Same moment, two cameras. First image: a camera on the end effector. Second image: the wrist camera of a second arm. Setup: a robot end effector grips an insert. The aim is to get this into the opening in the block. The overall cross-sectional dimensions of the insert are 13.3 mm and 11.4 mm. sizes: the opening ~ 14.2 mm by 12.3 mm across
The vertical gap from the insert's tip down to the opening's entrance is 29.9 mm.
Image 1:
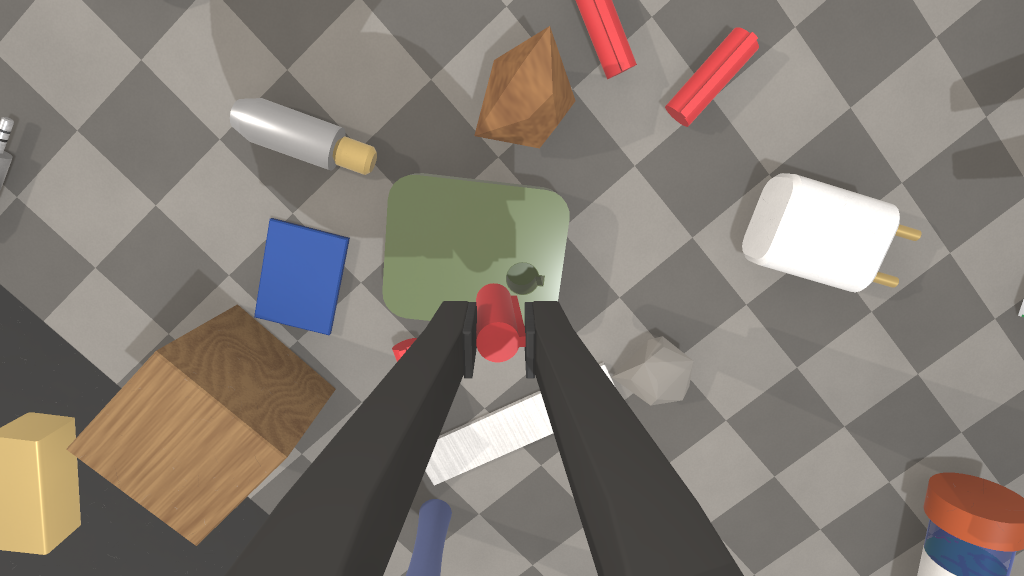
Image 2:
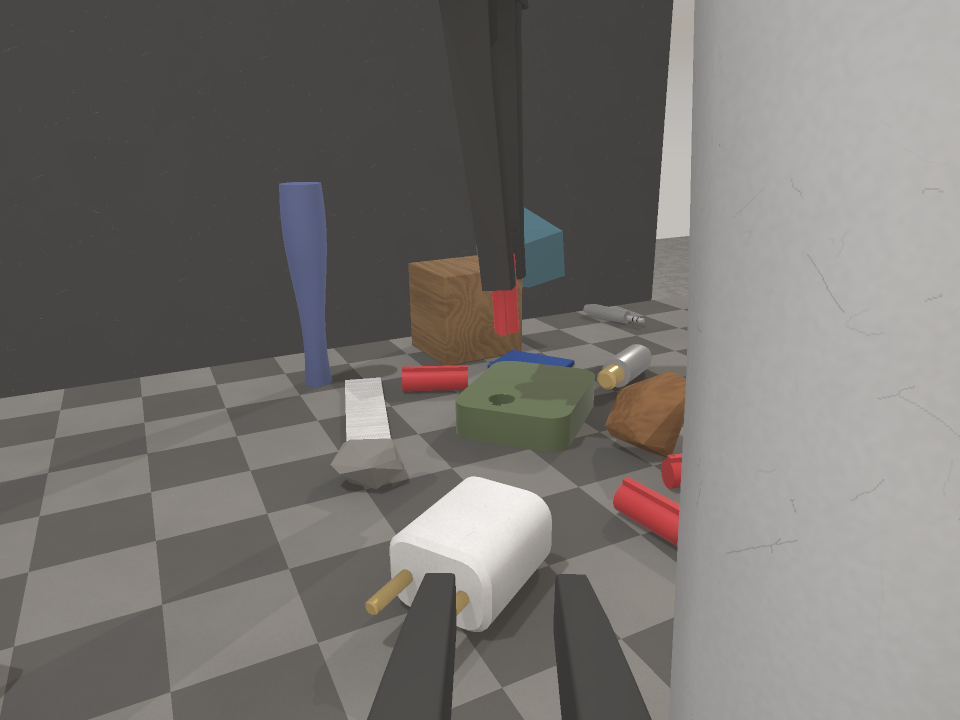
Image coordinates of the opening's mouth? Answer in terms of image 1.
(522, 278)

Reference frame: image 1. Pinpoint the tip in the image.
(493, 300)

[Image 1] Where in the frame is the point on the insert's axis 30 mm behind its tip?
(497, 335)

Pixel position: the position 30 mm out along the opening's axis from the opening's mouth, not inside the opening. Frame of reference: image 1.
(525, 300)

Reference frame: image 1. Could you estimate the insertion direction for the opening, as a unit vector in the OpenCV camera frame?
[-0.01, -0.25, 0.97]

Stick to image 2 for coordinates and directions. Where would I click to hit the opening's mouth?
(501, 398)

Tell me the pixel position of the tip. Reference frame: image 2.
(506, 330)

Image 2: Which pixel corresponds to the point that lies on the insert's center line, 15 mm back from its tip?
(504, 298)

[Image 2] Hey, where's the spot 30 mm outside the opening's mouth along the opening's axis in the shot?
(501, 336)

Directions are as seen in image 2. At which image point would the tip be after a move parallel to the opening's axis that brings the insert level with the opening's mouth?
(506, 390)

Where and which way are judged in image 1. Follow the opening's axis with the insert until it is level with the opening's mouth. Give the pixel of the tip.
(495, 278)

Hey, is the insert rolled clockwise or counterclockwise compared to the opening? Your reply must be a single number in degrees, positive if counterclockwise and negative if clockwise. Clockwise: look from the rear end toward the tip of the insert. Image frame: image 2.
7

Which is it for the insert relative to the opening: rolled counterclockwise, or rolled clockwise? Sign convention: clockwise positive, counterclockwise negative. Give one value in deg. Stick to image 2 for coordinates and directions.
-7

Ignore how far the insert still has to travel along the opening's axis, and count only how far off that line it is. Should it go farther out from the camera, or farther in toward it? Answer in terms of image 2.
Farther in toward the camera, 10.1 mm.

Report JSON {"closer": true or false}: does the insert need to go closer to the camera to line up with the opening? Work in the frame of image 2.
{"closer": true}

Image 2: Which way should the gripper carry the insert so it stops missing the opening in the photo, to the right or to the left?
It should carry it to the left.

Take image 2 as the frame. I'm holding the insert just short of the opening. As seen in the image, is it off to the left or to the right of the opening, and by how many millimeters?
To the right, 2.3 mm

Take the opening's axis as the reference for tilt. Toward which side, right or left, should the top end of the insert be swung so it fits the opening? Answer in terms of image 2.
right

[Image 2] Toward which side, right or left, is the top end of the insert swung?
left

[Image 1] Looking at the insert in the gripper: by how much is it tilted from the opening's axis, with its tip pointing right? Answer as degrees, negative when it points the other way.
-3

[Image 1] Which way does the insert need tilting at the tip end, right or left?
Right

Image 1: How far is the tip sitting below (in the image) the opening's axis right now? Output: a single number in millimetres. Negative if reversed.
0.0
